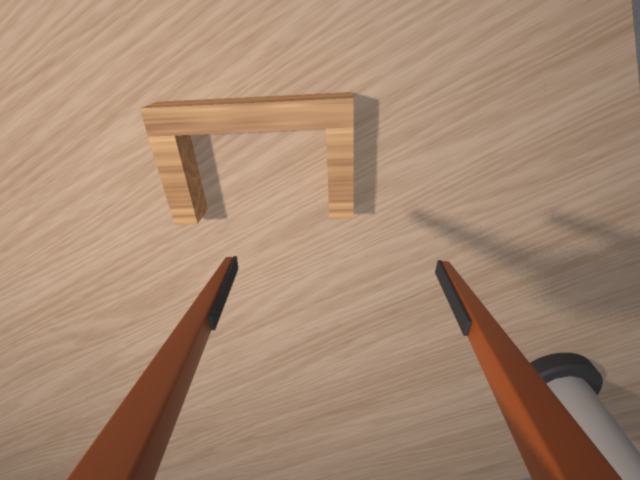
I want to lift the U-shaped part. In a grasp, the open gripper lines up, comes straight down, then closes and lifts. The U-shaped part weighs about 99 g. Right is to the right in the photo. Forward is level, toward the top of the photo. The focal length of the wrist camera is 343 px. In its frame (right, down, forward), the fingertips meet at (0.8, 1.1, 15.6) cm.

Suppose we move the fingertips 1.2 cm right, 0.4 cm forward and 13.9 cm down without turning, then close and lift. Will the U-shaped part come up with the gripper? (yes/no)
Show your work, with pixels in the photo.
Open fingertips: (291, 159) and (404, 161)
Their height above the table: 1.0 cm
Way in: clear.
The fingers overlap it by 1.9 cm from their tips.
Width at the pads: 2.0 cm
Once gripped, the pads press on it head-on.
Weight: about 99 g
Center of mass: (255, 144), 6.7 cm horizontally from the middle of where it's gripped
The pads can hold that.
Answer: yes
